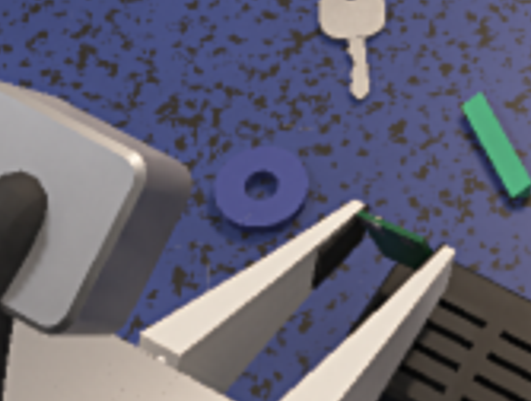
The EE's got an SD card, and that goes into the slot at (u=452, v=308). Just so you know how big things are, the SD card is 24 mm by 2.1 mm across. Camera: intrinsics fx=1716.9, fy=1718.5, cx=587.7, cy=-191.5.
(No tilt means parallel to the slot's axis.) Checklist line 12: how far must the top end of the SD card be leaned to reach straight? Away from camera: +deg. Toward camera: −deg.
6°
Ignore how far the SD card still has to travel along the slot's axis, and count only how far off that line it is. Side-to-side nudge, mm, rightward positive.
11.2 mm
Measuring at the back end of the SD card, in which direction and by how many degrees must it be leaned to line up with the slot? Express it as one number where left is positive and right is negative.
-14°
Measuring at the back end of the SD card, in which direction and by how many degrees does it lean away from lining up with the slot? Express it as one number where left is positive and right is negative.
+14°
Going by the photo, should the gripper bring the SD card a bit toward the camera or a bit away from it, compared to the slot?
A bit toward the camera, 8.9 mm.
